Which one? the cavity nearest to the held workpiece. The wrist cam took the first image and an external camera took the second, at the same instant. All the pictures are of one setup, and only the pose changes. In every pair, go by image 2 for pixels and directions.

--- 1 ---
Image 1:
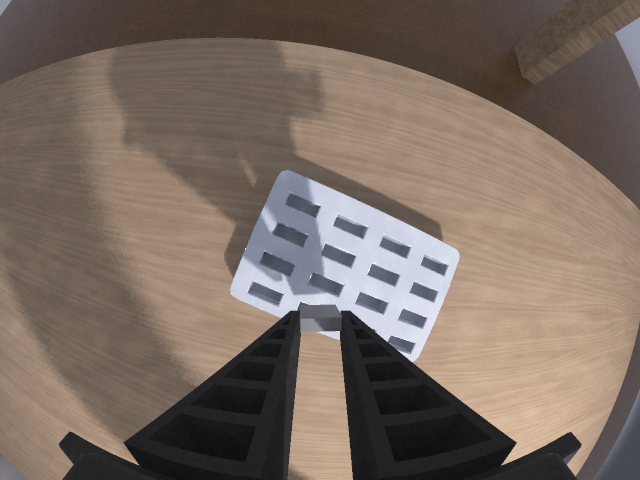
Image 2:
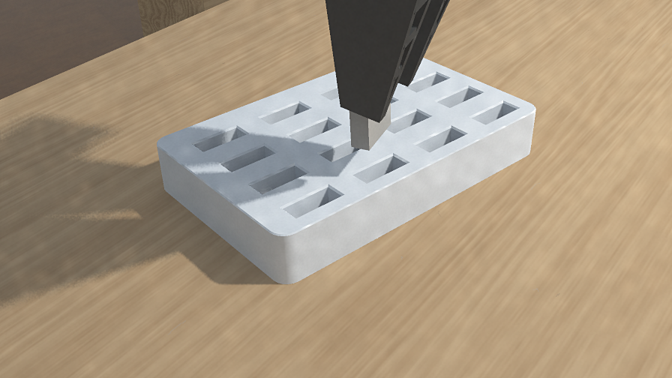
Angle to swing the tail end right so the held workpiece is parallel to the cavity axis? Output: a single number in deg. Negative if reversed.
2

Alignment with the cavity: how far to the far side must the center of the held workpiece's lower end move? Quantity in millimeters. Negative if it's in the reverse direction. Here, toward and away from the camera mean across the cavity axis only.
-3.4

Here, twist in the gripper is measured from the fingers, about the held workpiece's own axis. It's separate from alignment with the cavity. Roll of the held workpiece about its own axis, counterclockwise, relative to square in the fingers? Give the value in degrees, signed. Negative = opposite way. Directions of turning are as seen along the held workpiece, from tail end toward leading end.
1

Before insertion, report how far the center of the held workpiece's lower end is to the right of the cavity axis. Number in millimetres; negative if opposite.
-3.1

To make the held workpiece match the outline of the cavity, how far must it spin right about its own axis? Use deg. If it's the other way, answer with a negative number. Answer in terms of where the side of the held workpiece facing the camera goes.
-24

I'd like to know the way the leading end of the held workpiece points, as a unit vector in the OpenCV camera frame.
[0.06, 0.82, 0.58]

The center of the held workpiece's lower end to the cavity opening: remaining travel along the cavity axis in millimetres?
10.6 mm

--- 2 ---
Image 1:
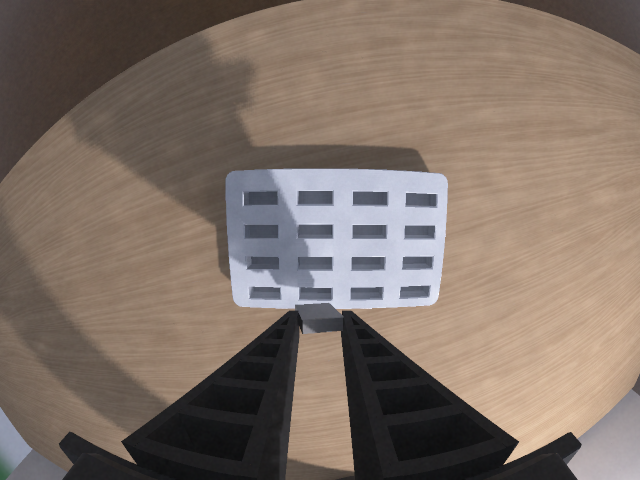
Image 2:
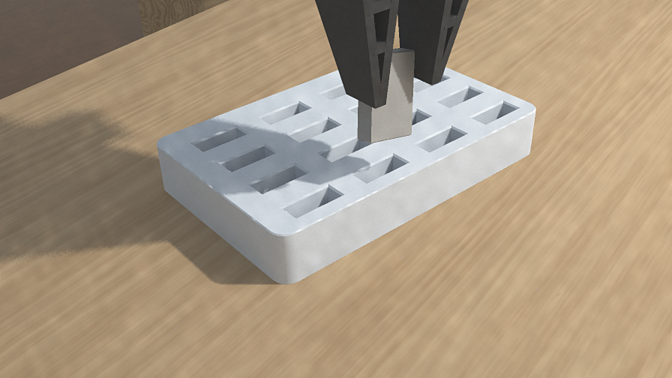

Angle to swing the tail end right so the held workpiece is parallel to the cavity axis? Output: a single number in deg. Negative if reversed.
-1

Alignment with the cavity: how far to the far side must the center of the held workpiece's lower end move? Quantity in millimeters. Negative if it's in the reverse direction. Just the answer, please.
3.3

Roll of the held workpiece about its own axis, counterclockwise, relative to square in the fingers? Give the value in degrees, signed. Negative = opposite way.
1

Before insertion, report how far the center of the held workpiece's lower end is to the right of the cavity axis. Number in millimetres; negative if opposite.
1.3

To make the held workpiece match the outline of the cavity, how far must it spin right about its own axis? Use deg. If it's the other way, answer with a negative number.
0

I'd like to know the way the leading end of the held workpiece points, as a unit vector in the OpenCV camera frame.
[-0.01, 0.95, 0.31]

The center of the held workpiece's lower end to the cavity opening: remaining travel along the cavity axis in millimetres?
13.9 mm

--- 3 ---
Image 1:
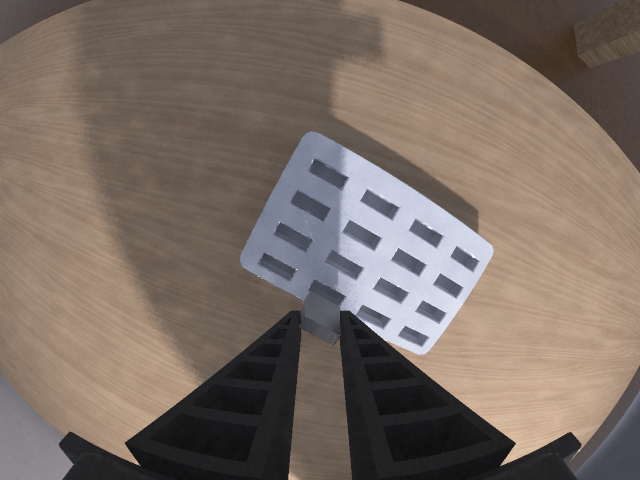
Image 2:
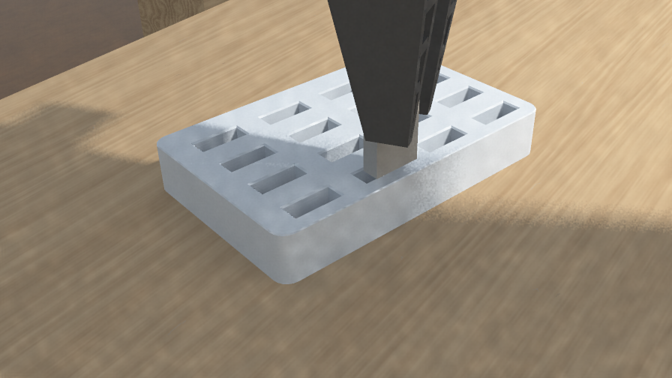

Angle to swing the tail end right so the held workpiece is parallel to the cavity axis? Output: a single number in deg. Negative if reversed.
0

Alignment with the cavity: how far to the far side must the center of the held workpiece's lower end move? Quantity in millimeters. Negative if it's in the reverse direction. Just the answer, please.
3.5

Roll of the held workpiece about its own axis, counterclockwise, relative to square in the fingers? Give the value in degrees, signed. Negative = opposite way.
-30

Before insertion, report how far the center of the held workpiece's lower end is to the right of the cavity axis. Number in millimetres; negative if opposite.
3.4

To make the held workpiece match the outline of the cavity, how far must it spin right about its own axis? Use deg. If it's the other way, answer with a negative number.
1

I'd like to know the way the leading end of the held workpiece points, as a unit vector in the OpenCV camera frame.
[0.02, 0.81, 0.58]

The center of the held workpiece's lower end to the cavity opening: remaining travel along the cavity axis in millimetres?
3.2 mm

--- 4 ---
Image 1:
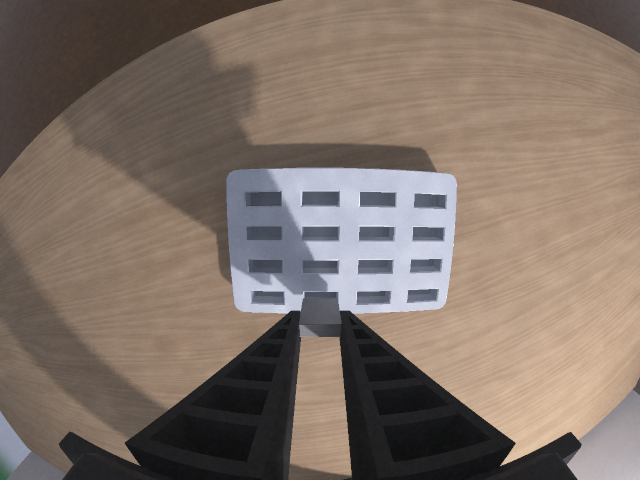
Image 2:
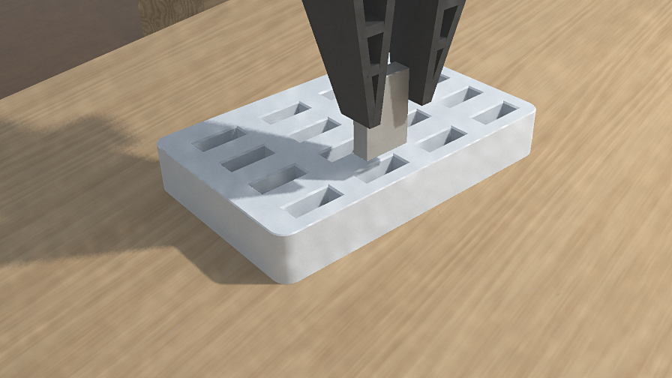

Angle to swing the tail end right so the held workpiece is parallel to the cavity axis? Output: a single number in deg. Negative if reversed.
0

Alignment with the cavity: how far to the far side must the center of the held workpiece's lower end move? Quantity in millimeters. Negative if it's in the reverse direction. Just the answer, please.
0.0

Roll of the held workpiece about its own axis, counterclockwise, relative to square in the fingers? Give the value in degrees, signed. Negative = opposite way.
0

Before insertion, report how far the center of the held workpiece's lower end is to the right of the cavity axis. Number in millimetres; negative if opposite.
0.0

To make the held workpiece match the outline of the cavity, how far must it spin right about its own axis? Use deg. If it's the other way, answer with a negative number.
0

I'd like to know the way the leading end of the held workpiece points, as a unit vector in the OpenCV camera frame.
[0.02, 0.83, 0.56]

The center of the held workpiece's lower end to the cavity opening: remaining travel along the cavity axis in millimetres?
7.5 mm
